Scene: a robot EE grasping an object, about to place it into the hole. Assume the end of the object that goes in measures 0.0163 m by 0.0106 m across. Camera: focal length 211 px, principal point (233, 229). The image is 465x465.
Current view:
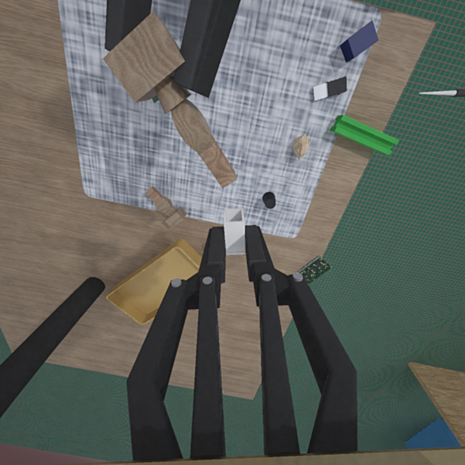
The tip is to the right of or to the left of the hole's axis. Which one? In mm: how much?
Left, 2.1 mm
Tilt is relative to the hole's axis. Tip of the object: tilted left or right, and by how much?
Right by 29°
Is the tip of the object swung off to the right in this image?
Yes.
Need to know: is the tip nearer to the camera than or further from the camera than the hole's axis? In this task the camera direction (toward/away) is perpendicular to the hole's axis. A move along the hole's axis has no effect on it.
Further
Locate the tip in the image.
(229, 179)
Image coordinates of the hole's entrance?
(233, 215)
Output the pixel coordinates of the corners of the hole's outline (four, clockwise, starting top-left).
(226, 209), (241, 209), (242, 220), (226, 221)
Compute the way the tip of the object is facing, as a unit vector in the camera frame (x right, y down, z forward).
[0.52, 0.68, 0.52]
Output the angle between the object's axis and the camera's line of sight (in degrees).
71 degrees
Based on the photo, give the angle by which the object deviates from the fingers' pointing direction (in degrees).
54 degrees
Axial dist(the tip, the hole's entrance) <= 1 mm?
No
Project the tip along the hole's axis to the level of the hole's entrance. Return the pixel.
(230, 213)
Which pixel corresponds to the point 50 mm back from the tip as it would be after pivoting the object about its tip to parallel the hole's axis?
(223, 85)
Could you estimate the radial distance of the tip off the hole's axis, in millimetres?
3.2 mm
